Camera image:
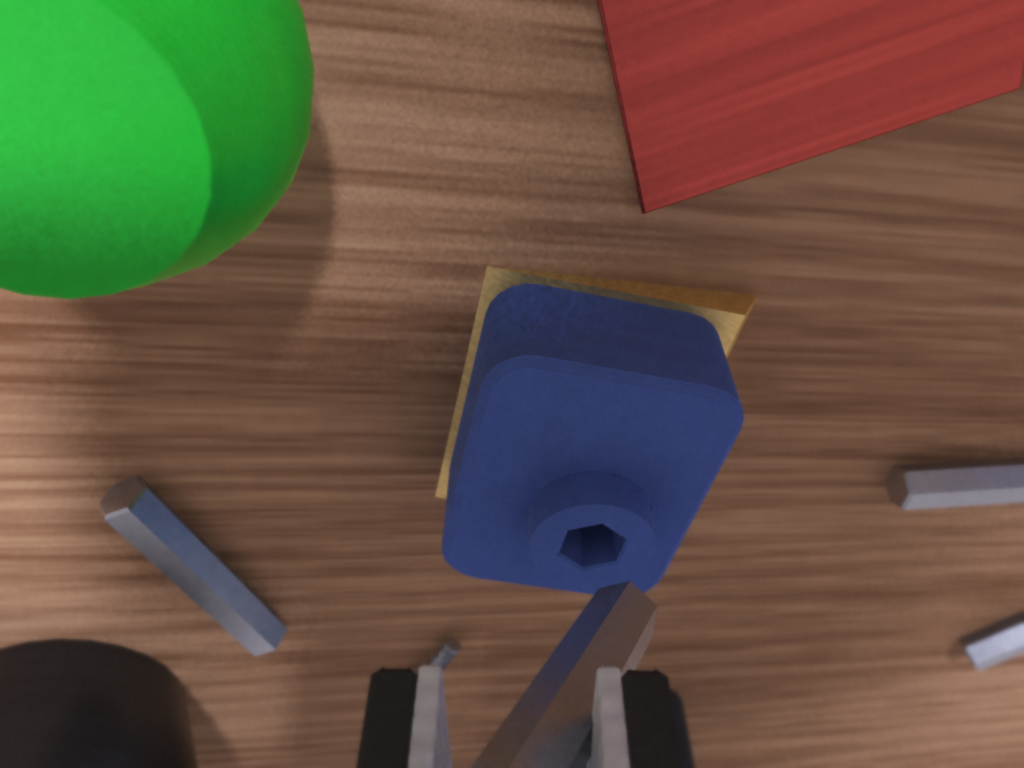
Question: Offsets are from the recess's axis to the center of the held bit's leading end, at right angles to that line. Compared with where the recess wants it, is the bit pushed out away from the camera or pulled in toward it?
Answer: Pulled in

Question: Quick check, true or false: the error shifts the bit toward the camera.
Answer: True

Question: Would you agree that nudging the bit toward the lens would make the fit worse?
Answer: Yes

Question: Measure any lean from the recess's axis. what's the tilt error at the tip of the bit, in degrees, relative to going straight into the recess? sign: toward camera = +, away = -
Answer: -28°

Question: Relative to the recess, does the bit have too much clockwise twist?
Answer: No.

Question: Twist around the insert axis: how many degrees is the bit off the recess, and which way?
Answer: 12°, counterclockwise

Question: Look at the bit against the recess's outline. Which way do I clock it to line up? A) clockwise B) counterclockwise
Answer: A

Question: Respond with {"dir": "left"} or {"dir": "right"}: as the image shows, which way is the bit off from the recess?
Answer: {"dir": "right"}

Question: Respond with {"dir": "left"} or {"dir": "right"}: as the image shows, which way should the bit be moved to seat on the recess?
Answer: {"dir": "left"}

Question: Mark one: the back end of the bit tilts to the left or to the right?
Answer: left

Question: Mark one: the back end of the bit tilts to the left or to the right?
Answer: left
